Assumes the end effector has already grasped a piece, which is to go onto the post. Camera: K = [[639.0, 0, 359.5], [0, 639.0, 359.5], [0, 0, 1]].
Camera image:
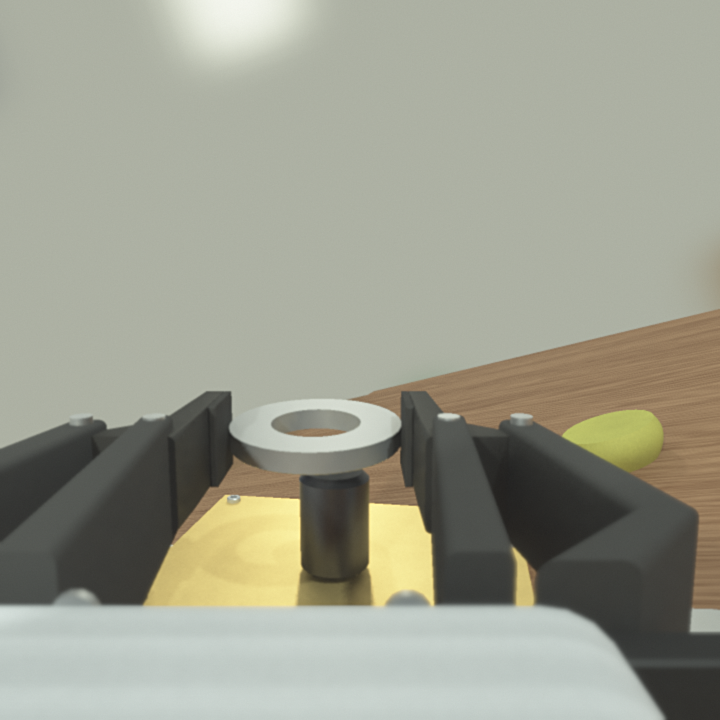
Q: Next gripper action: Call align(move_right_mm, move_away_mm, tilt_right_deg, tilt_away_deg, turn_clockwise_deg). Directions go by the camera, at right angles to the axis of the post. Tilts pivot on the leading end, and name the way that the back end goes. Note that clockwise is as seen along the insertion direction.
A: align(4.9, -0.3, 0, 4, 0)
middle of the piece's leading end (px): (316, 442)
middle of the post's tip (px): (334, 470)
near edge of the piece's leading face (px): (315, 475)
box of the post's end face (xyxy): [306, 462, 362, 479]
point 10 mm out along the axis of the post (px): (334, 435)
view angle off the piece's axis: 70°
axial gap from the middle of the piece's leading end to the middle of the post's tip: 8.1 mm
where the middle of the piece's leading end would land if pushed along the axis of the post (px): (316, 470)
